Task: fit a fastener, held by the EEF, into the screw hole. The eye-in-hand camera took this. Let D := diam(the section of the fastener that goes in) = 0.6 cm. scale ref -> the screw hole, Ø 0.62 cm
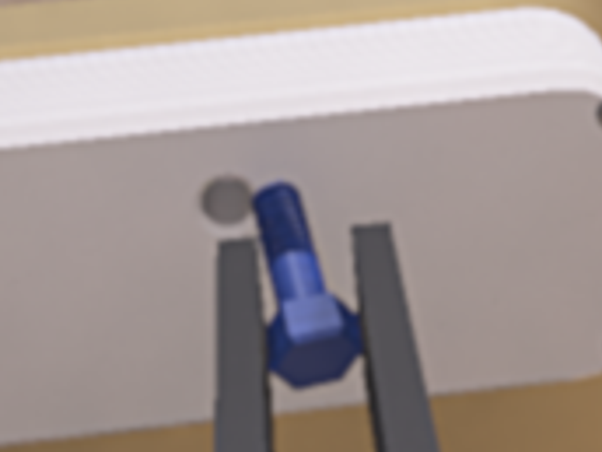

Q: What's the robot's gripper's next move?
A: Tilt the fastener's back end 9° left and 22° to the near side, pivoting on its tip. Move the fastener 5.5 mm left and 1.4 mm to the far side. Then guide it straight in.
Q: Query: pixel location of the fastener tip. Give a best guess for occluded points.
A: (275, 197)
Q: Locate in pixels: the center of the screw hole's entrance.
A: (227, 205)
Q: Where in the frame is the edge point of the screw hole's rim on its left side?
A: (200, 207)
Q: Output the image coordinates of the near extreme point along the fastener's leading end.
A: (276, 180)
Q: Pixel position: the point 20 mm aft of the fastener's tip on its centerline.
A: (313, 343)
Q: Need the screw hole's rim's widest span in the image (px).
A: 53 px
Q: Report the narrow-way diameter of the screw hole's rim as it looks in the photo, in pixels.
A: 48 px
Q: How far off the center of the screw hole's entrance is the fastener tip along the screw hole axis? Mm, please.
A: 1.2 mm
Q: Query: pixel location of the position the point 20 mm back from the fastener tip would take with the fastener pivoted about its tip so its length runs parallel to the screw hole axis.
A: (281, 290)
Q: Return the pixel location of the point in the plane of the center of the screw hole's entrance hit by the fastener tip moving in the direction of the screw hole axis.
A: (274, 192)
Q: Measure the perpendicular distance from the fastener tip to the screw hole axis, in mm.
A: 5.7 mm
